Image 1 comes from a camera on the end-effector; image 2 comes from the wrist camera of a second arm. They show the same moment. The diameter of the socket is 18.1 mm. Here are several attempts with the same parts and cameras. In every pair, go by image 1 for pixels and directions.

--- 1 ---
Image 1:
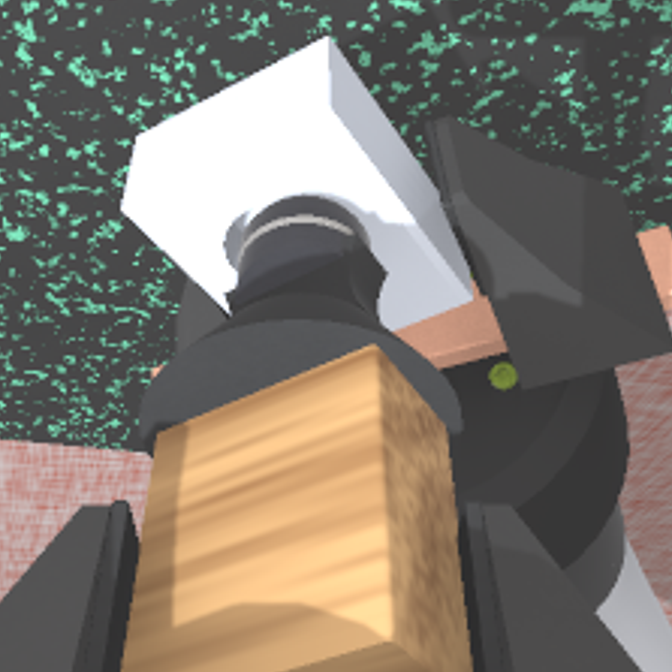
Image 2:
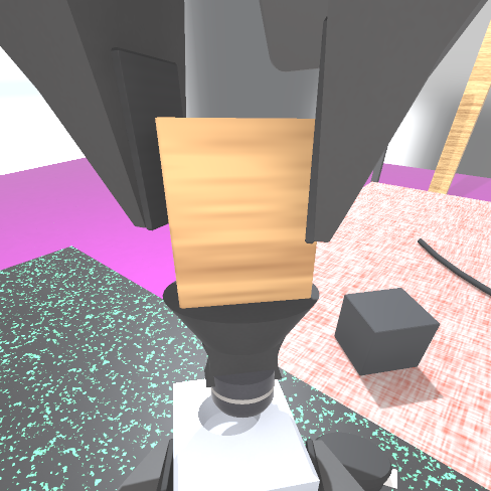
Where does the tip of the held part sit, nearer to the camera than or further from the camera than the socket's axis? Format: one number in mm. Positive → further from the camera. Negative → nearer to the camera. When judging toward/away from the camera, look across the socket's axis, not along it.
-3.9
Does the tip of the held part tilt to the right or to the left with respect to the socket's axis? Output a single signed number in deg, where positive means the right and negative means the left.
0
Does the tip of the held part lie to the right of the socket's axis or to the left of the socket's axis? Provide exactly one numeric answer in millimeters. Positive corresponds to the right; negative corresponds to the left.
2.6

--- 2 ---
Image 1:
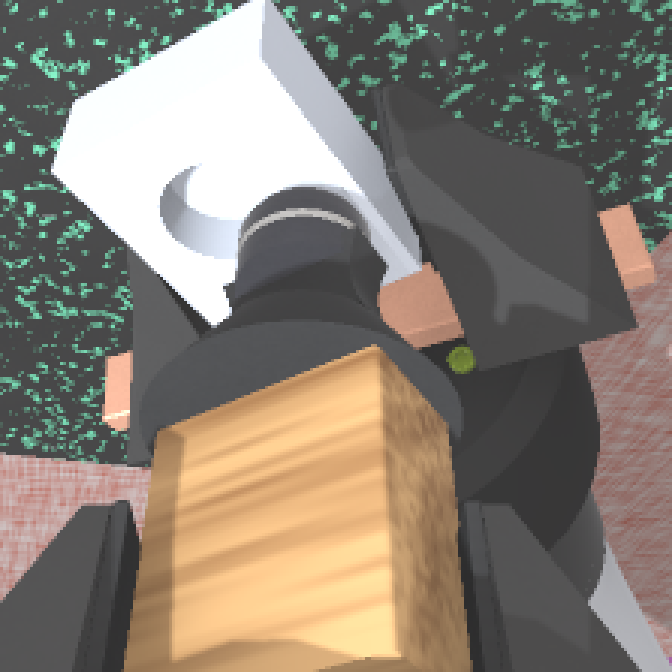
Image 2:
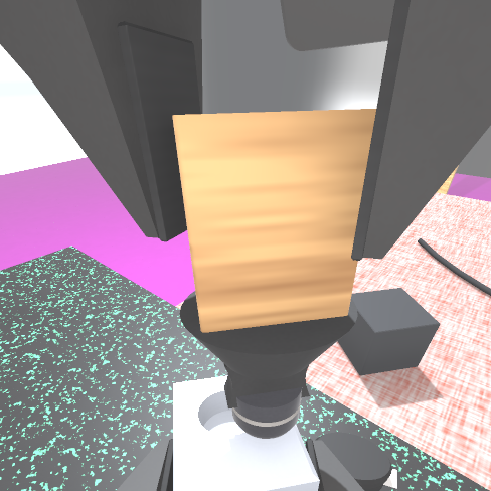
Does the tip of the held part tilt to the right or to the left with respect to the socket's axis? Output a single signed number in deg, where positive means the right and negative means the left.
0
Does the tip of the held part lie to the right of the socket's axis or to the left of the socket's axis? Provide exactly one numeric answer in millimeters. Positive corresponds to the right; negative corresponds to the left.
11.1

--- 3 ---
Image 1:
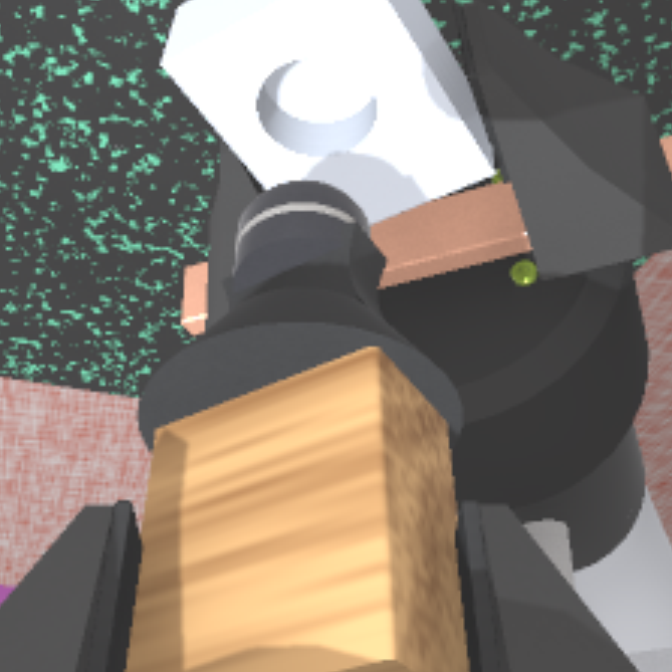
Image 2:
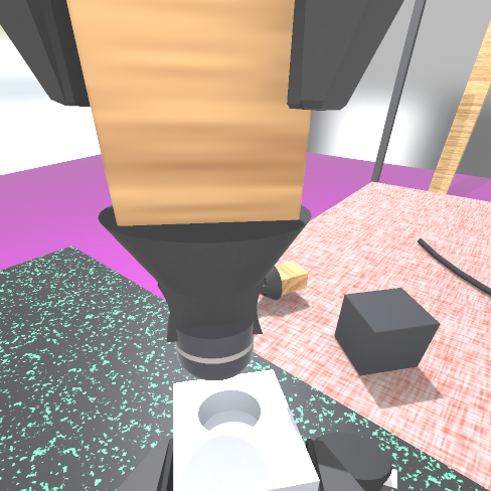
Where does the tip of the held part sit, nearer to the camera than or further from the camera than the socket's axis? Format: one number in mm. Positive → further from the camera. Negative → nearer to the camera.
3.8
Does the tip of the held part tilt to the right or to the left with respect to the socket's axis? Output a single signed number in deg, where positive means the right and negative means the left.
-3
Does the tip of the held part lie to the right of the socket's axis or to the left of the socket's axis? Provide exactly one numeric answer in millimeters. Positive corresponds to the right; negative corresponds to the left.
-0.3

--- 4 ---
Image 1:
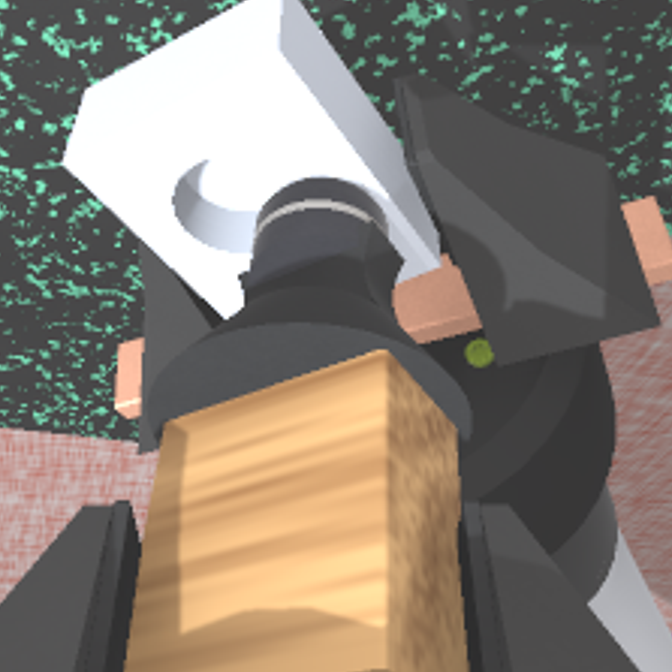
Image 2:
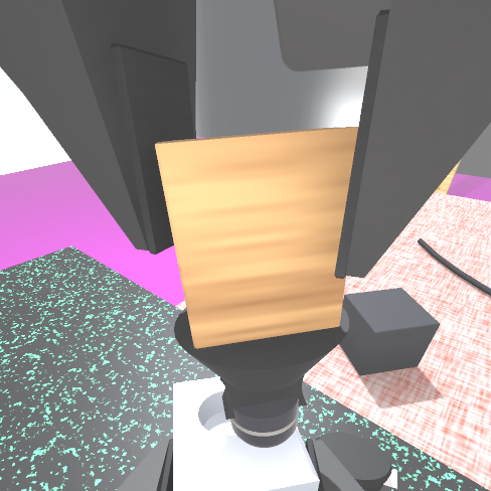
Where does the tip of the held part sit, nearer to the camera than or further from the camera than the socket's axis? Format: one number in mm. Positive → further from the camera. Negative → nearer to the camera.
1.0
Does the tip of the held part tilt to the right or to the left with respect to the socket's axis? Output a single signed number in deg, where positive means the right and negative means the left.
2
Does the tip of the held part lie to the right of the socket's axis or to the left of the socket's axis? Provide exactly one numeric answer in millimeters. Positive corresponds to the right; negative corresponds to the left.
11.3
